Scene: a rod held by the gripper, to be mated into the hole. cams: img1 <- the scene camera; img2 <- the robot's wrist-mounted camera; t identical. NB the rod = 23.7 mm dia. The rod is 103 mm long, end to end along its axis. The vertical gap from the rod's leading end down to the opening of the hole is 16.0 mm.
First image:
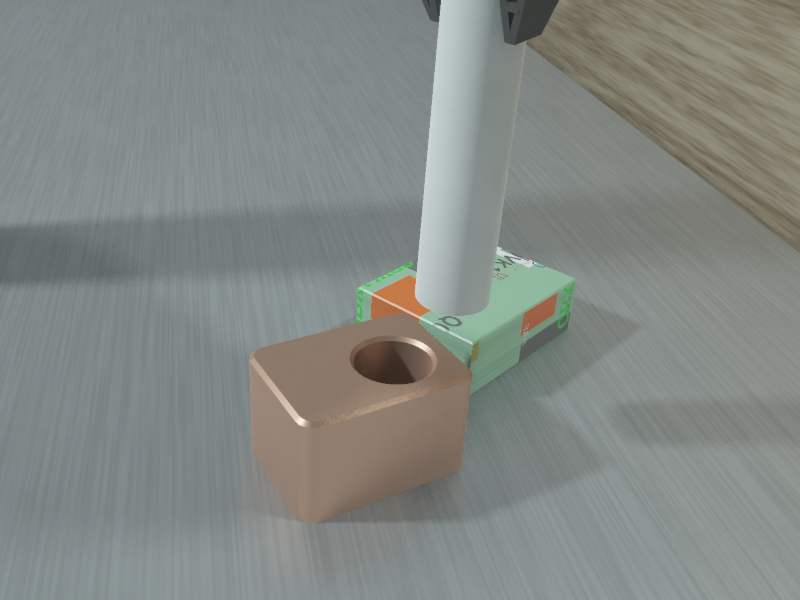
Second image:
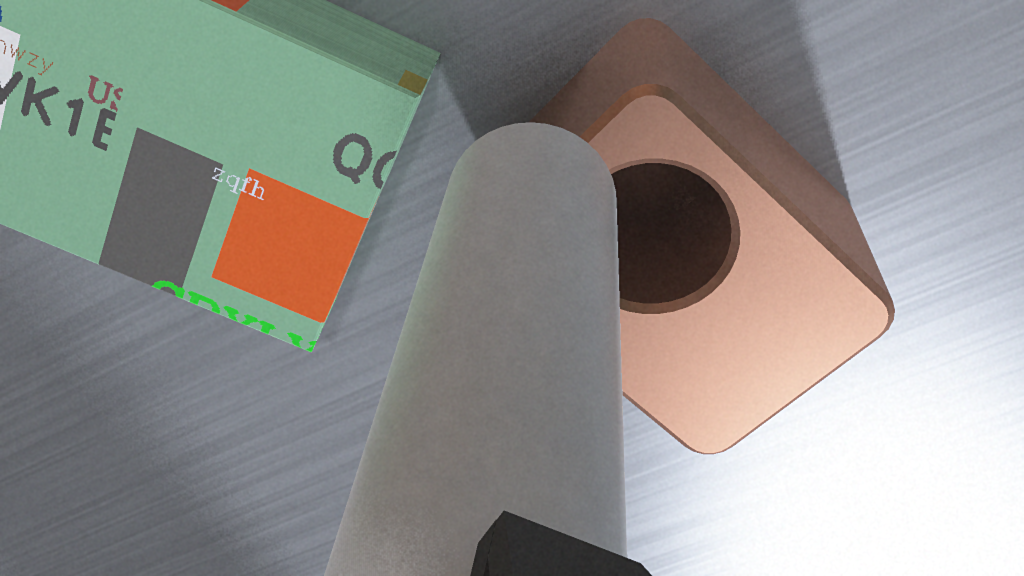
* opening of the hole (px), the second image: (651, 239)
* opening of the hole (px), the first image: (393, 359)
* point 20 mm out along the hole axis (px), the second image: (655, 302)

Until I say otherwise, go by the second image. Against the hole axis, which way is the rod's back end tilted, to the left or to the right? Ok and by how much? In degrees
right, 1°

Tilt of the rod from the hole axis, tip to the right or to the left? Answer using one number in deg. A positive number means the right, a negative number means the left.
-1

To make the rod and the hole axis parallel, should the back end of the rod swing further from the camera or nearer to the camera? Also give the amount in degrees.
further, 1°
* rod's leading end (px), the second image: (531, 203)
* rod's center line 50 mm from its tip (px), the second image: (503, 407)
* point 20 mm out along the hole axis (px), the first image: (397, 303)
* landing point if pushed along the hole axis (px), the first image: (448, 338)

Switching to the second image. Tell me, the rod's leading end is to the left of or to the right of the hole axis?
left

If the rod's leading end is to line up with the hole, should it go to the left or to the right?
right
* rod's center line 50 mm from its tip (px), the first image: (469, 146)
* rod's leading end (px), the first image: (452, 295)
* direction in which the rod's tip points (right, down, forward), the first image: [-0.07, 0.86, 0.51]
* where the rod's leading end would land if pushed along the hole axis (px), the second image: (538, 159)

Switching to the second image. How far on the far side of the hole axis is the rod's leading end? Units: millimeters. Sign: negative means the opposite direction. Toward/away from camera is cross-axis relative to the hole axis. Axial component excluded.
-12.9

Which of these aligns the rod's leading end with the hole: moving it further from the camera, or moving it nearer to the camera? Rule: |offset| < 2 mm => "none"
further

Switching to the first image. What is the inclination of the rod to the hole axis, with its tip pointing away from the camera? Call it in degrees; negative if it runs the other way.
1
